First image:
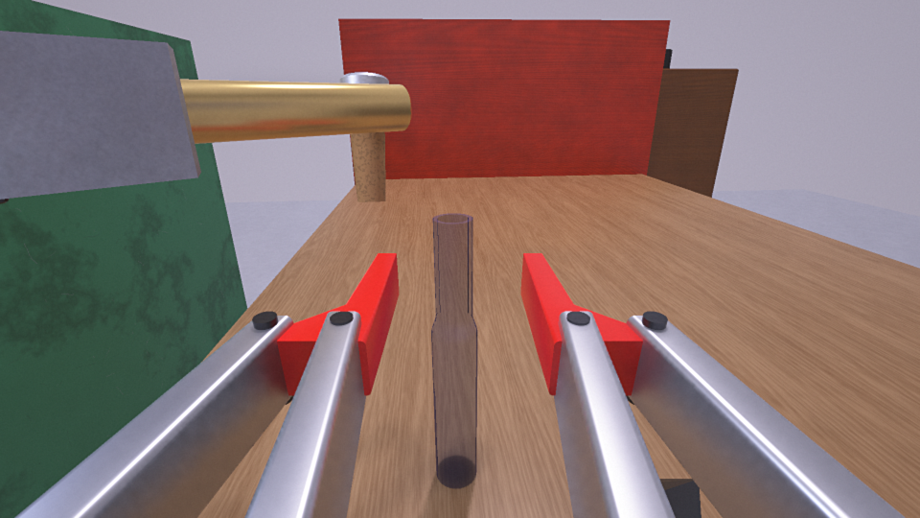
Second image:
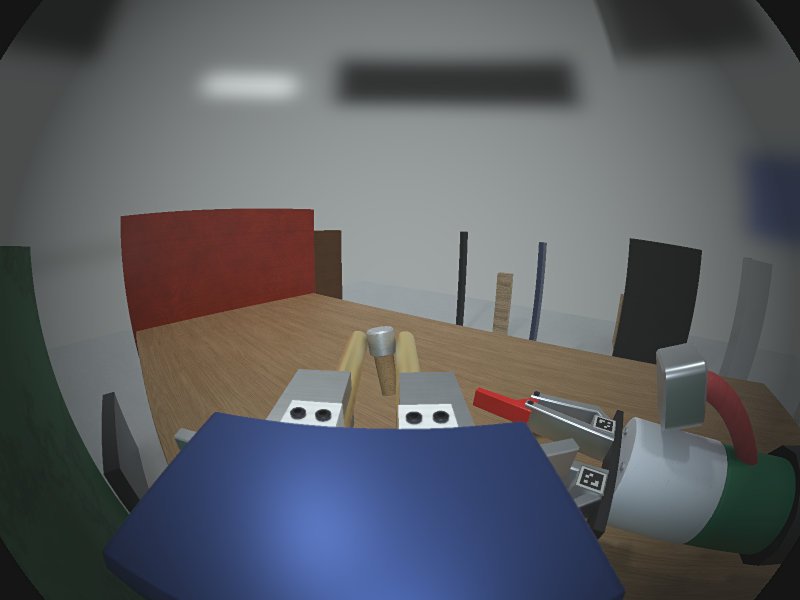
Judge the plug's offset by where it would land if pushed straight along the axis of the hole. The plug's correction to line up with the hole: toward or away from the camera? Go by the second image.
Away
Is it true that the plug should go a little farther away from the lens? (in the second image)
Yes
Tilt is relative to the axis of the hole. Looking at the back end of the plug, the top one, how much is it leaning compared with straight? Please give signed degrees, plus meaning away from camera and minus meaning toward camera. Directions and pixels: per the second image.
+7°
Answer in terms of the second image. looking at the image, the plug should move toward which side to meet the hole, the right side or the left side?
the right side
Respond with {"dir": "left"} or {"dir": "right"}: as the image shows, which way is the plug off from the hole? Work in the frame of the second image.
{"dir": "left"}
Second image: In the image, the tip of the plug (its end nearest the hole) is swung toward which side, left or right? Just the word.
right
